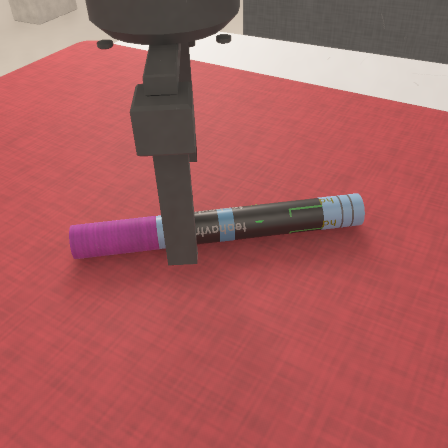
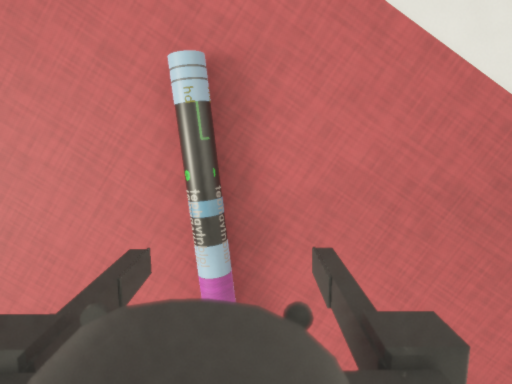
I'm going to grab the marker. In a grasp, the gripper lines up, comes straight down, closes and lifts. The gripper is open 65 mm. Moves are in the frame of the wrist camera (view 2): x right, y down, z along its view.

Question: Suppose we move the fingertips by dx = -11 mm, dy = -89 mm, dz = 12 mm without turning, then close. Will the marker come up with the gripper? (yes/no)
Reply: yes
